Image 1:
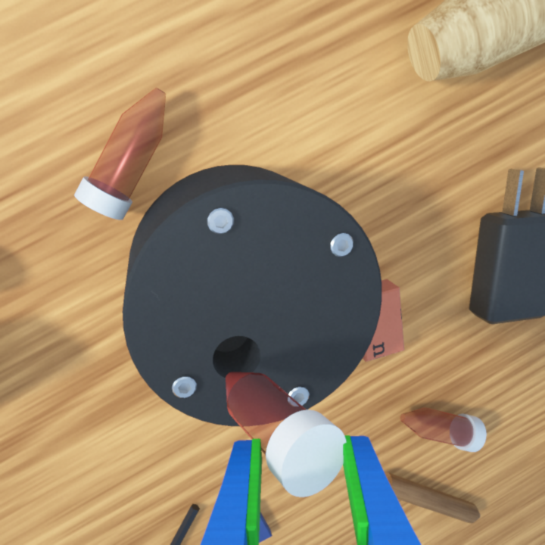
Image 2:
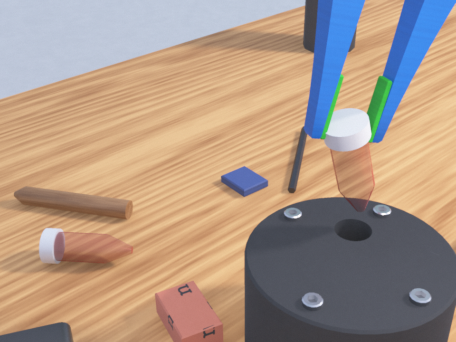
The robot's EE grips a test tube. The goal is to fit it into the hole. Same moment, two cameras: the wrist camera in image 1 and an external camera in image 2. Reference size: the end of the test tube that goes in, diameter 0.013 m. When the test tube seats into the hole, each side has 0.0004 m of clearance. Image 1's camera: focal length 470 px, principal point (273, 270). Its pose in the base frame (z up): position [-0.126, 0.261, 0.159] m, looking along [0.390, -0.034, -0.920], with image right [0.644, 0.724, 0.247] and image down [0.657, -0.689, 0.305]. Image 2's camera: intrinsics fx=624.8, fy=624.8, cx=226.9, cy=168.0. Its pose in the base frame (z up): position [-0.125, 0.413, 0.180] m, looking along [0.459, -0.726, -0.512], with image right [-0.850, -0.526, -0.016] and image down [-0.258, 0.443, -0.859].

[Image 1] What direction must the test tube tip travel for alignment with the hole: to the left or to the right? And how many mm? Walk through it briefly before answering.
Tip at (231, 377), hole at (236, 358)
Gap along the axis ≈ 7.7 mm
Pushed straight in, it lands at (226, 363)
Its miss has a component of 11.5 px to the left
Scale that way ≈ 3.58 px/mm
Offset = 11.5 / 3.58 = 3.2 mm
Answer: right, 3.2 mm
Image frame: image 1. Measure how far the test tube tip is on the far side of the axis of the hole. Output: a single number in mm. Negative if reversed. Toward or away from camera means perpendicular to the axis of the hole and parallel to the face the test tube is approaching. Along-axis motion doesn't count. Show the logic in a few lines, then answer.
Image 1: tip at (231, 377), hole at (236, 358)
Image 2: tip at (360, 209), hole at (353, 229)
Let g be the gap along the axis, d the offset away from image 1's camera, and s the offset to the right in image 1
s ≈ -3.2 mm
In image 1 it looks 4.3 mm out along the axis: 0.5 g + 0.87 d + 0.02 s = 4.3
In image 2 it looks 7.8 mm out along the axis: 0.81 g + 0.41 d - 0.41 s = 7.8
Solving: g = 7.7 mm, d = 0.6 mm
Answer: 0.6
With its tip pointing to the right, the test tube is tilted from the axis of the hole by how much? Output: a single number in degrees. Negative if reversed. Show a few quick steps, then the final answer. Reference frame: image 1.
Tip at (231, 377)
30 mm back along its center line: (290, 436)
If it were straight, that would be at (254, 451)
The difference has a component of 38.9 px to the right
At about 4.78 px/mm, that's 38.9 / 4.78 = 8.1 mm
Its tail end leans asin(8.1 / 30) = 16° that way, so its tip points to the left
Answer: -16
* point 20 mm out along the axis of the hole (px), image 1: (251, 397)
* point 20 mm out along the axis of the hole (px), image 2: (358, 183)
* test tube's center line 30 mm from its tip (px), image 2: (348, 144)
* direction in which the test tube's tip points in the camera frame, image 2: [0.26, 0.76, 0.60]
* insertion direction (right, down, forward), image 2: [0.02, 0.86, 0.51]
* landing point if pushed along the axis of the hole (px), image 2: (358, 226)
